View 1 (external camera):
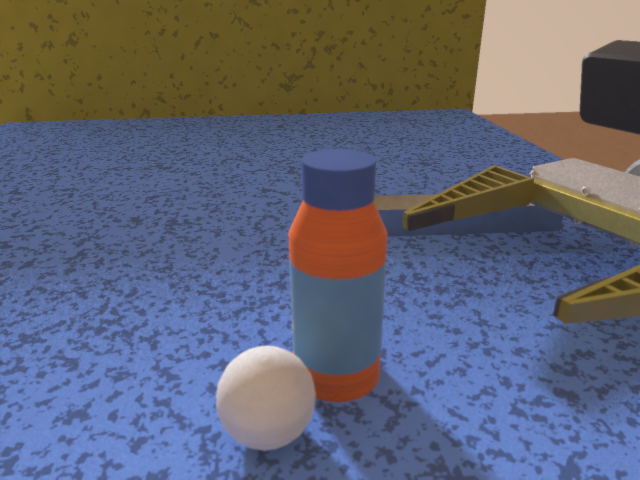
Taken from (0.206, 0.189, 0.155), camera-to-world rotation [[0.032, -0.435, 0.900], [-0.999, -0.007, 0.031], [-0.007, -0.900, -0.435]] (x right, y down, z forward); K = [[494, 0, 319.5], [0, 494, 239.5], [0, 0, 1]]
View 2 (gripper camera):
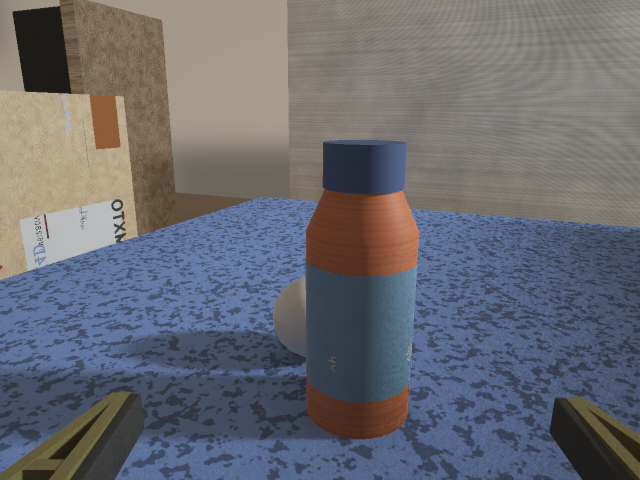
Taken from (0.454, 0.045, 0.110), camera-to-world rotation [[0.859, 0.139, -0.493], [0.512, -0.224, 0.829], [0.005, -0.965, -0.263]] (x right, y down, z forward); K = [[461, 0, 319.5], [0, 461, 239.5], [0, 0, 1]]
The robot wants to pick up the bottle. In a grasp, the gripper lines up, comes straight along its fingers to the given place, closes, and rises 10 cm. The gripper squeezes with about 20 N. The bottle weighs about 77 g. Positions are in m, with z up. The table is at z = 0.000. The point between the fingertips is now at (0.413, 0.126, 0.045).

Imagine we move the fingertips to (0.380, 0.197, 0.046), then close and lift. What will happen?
It's held firmly, and lifts cleanly.
